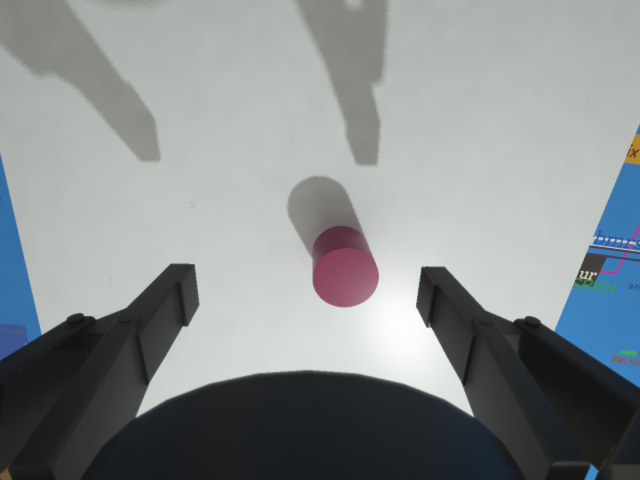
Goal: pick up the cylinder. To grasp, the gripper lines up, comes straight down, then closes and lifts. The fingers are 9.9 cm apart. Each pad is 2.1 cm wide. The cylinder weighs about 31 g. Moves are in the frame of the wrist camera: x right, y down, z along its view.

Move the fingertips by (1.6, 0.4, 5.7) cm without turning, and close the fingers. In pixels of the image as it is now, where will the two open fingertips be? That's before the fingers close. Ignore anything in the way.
(256, 278) and (417, 280)

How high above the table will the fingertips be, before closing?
1.0 cm

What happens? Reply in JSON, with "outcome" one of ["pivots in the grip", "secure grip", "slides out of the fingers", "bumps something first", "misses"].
{"outcome": "secure grip"}

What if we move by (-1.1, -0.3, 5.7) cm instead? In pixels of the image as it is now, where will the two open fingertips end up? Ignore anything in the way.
(212, 267) and (374, 268)

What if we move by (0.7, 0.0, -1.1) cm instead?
(205, 288) and (442, 290)

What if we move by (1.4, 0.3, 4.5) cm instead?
(249, 280) and (420, 282)

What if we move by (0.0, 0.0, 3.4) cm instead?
(219, 276) and (400, 278)

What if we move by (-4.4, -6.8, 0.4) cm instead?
(103, 135) and (321, 139)
